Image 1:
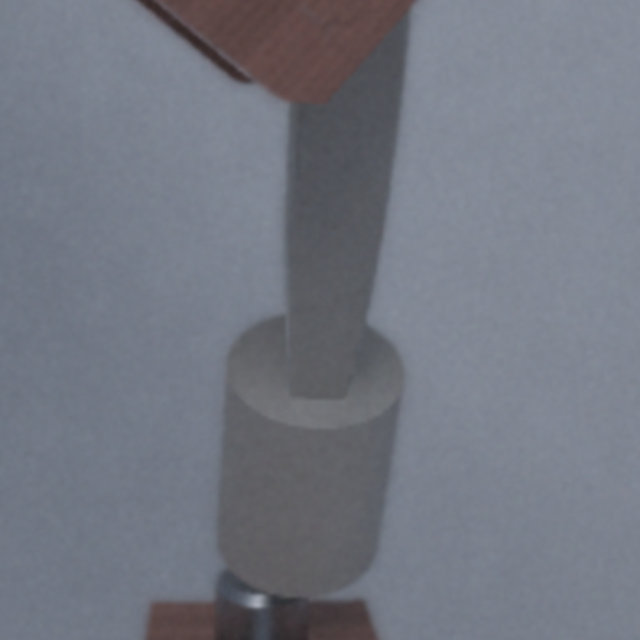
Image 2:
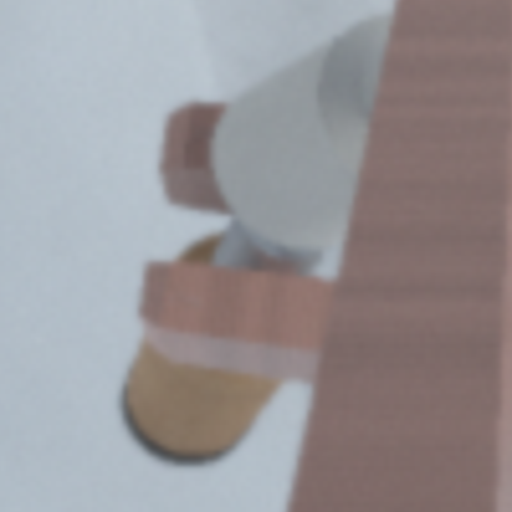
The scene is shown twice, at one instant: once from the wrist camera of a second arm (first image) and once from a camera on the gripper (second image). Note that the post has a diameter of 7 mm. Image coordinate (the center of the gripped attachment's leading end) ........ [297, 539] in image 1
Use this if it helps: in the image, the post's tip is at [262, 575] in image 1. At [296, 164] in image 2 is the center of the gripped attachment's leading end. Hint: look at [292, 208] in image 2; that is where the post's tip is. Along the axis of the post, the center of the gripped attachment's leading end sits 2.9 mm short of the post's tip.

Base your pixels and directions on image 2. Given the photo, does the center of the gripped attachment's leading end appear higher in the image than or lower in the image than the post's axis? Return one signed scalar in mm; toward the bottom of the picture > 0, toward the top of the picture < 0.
-2.5

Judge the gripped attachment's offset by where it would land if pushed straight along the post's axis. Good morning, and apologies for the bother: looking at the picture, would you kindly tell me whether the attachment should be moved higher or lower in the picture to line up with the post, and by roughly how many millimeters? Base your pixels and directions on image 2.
Lower, by 2.5 mm

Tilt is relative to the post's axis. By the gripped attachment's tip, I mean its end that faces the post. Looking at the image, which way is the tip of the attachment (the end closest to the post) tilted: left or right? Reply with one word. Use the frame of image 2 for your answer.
left

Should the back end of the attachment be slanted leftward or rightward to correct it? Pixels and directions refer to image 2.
It should be slanted leftward.
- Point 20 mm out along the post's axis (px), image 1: [266, 334]
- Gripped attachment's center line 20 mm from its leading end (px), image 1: [318, 338]
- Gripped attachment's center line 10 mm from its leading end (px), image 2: [359, 131]
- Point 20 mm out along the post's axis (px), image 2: [328, 140]
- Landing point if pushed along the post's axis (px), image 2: [291, 173]
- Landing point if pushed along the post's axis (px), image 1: [296, 572]
